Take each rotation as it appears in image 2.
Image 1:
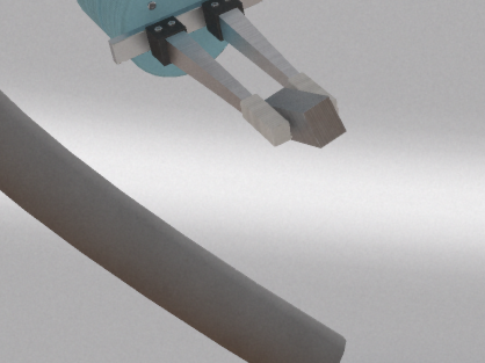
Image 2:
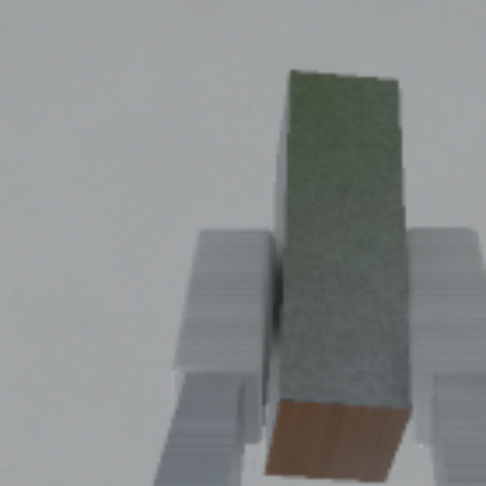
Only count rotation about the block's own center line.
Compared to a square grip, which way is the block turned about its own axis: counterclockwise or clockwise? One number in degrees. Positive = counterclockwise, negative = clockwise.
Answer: -7.8

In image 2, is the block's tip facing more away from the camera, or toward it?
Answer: away
